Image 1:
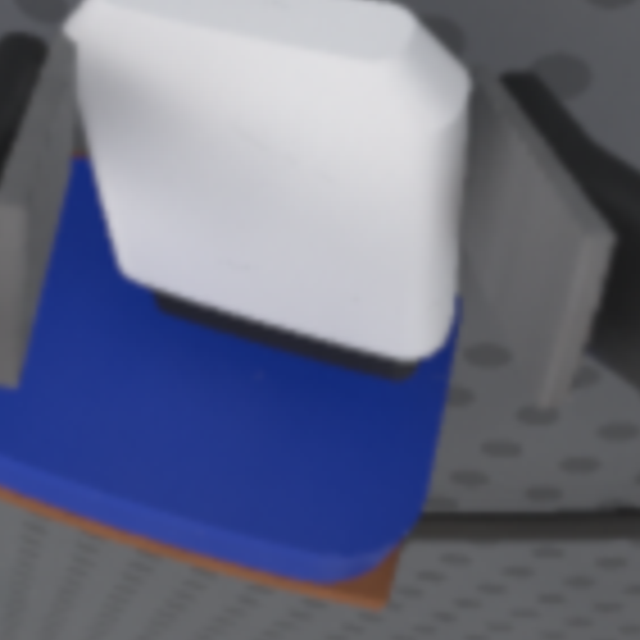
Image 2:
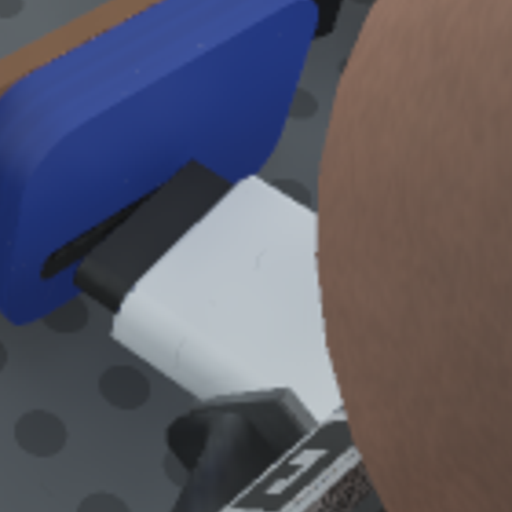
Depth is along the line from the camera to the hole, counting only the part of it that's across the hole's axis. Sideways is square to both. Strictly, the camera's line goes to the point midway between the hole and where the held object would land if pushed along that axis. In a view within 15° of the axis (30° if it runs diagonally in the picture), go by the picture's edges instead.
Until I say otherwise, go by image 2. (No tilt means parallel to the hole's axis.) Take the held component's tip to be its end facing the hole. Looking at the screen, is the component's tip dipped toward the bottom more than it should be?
Yes
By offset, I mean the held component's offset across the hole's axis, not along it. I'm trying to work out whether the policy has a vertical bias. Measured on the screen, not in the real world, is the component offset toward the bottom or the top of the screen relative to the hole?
Top
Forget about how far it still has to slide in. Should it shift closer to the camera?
No
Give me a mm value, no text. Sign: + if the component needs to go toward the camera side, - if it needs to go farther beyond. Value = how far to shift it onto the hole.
-6.1
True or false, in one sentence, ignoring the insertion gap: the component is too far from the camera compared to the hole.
False, it is not too far from the camera.
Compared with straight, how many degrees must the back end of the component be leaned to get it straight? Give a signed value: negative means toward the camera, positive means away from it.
-8°
